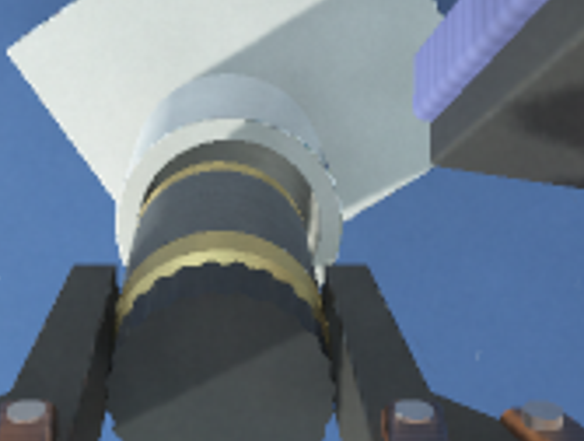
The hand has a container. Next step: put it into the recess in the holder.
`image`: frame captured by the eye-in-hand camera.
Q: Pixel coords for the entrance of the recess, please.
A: (229,228)
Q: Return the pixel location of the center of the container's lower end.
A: (220,241)
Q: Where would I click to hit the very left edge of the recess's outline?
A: (137,229)
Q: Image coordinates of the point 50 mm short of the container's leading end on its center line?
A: (220,347)
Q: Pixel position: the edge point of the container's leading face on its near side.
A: (219,168)
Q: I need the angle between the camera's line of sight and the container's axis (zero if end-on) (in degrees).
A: 20.0°
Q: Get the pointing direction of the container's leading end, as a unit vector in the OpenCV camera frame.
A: [0.00, -0.36, 0.93]
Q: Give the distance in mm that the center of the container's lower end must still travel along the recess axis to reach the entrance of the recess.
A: 6.3 mm
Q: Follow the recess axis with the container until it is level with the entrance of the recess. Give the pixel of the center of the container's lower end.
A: (220,230)
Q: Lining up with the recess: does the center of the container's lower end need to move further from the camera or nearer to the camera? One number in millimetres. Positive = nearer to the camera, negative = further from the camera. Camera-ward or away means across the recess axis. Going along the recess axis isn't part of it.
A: 0.4
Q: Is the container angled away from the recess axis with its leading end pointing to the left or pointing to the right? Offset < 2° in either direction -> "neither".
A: neither
